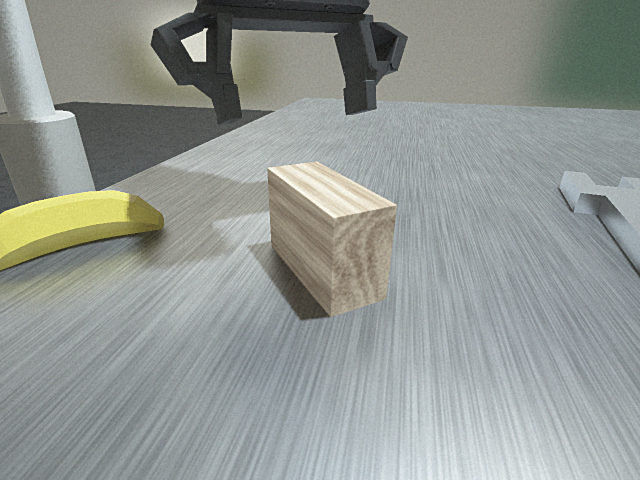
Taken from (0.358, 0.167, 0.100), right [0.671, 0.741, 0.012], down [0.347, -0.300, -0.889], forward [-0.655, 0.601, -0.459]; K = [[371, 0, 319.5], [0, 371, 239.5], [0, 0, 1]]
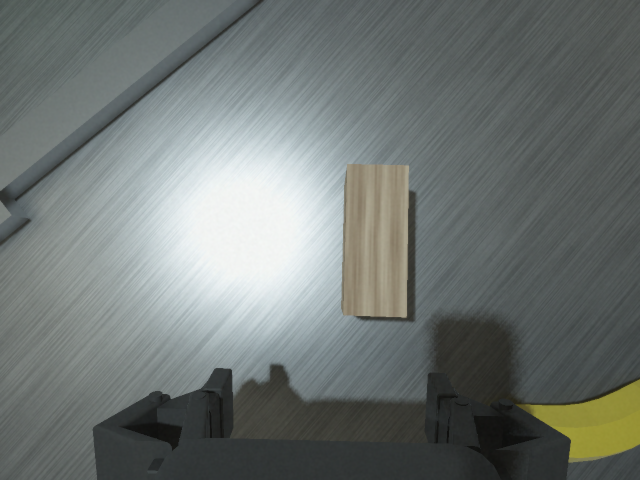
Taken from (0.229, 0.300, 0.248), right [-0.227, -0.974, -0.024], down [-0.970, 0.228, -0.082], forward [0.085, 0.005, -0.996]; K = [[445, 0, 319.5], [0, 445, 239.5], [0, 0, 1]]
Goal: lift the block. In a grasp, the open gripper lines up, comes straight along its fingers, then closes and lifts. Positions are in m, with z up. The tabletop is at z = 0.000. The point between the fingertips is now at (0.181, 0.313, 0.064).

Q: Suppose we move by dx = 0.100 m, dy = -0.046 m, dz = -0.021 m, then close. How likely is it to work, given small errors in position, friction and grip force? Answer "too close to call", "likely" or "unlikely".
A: likely

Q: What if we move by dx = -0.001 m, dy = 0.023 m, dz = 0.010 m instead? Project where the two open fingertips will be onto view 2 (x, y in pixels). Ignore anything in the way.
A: (168, 422) and (372, 427)

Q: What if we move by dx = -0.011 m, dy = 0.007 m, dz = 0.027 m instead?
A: (202, 457) and (430, 463)
